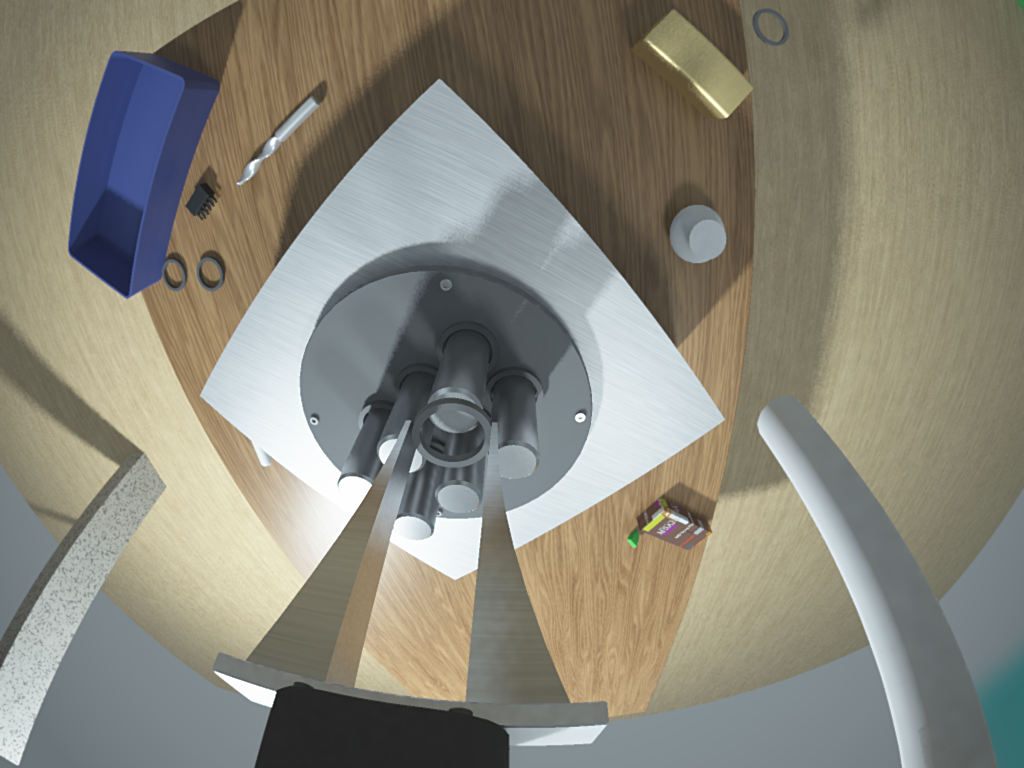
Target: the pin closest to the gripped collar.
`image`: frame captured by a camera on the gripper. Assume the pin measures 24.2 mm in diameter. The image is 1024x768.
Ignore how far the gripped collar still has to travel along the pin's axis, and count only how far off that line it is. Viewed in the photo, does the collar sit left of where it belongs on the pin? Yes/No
No
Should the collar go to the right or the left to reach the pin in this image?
The left
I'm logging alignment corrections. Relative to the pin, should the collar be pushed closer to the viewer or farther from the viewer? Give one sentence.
It should be pushed closer to the viewer.
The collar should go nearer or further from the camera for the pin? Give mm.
Nearer, 4.5 mm.
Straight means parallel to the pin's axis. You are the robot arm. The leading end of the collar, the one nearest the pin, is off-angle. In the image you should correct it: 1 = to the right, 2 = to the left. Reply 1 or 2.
1
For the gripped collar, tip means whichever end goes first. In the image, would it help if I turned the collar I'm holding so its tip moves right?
Yes
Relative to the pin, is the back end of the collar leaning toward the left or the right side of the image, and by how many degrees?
Toward the right side, 4.5 degrees
